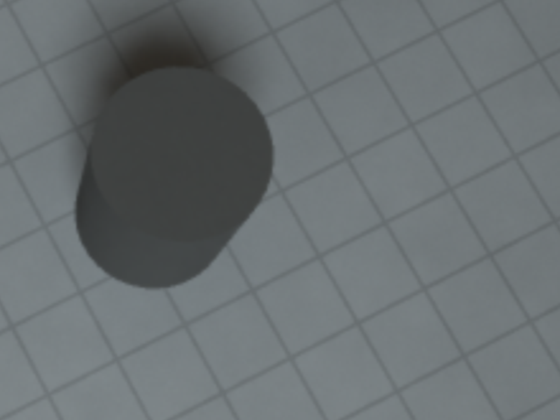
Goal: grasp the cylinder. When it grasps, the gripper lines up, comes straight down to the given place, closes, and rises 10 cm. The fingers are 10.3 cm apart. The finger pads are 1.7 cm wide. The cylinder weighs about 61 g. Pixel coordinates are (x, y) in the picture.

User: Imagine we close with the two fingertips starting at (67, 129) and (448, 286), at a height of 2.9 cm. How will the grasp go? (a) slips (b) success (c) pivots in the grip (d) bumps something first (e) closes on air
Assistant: b
